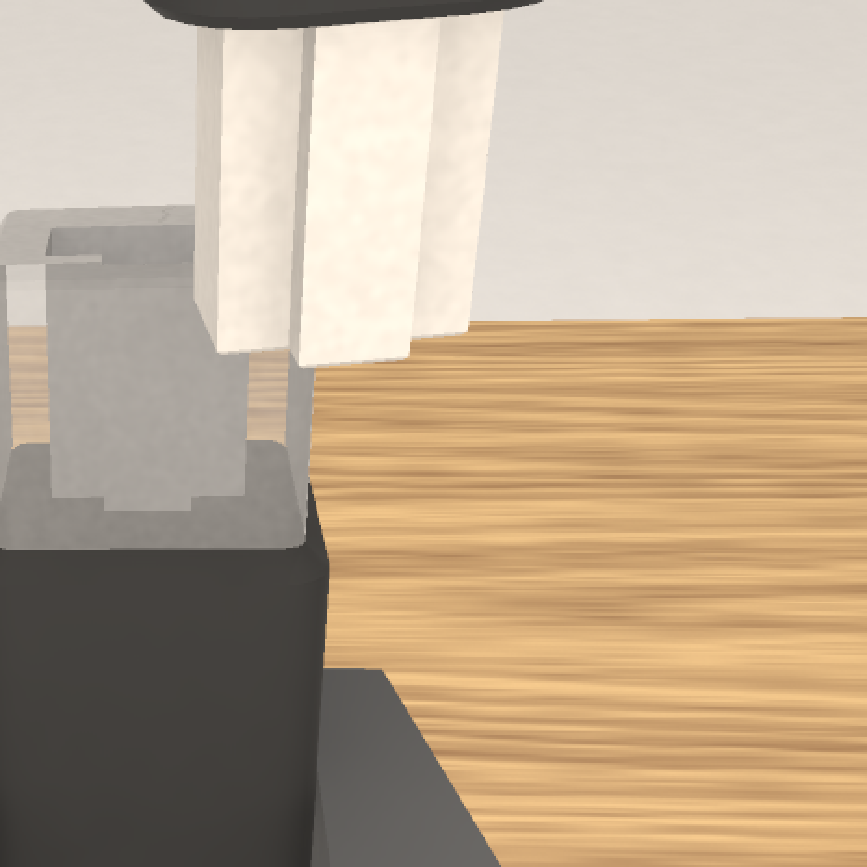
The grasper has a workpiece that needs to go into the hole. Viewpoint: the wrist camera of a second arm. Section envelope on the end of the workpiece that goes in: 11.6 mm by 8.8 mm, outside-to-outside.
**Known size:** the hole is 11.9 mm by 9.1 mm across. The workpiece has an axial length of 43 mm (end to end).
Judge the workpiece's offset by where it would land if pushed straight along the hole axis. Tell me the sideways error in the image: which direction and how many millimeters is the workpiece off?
Right, 9.4 mm
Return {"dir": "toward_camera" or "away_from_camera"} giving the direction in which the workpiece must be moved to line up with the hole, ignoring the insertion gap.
{"dir": "away_from_camera"}
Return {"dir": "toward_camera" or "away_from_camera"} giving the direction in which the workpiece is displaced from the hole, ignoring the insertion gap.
{"dir": "toward_camera"}
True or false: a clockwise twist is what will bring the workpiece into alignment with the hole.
True
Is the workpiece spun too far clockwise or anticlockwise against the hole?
anticlockwise
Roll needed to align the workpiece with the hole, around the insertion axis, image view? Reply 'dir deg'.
cw 8
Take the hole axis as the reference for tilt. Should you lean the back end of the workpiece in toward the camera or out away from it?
away
